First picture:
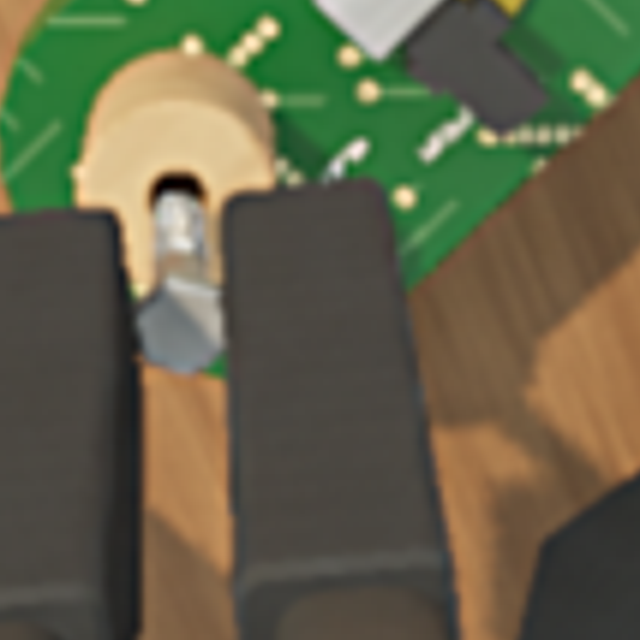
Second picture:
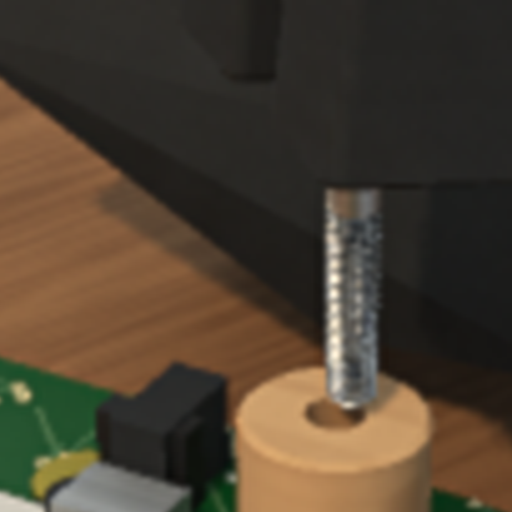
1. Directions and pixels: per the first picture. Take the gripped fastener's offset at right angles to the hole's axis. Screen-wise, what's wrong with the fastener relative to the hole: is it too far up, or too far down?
It's too far down on the screen.

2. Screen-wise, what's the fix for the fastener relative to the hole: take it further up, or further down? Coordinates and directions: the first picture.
Take it further up on the screen.

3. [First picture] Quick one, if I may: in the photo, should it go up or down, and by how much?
Up, 1 mm
